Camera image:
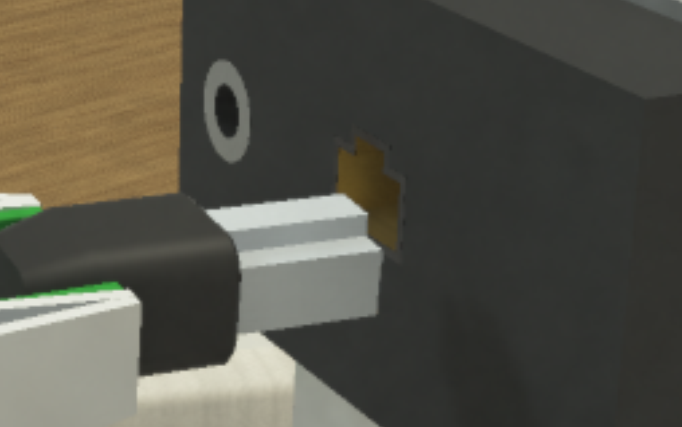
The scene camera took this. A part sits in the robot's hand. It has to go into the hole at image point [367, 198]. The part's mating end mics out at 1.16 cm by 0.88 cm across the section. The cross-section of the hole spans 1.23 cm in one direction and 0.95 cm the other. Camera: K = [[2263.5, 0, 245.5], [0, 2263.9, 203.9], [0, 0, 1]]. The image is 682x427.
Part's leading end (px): [353, 257]
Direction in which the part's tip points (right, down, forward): [0.91, -0.11, 0.40]
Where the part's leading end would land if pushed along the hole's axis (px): [437, 243]
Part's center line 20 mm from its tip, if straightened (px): [160, 288]
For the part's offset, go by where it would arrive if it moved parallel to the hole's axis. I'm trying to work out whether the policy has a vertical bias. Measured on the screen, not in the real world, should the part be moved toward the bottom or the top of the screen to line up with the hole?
Top
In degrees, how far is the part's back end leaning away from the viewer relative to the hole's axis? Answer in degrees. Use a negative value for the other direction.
2
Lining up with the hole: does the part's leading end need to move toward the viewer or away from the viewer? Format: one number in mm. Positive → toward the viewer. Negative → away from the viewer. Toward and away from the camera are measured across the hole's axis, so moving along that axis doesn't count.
-12
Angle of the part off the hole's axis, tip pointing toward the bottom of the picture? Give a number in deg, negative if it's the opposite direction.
1
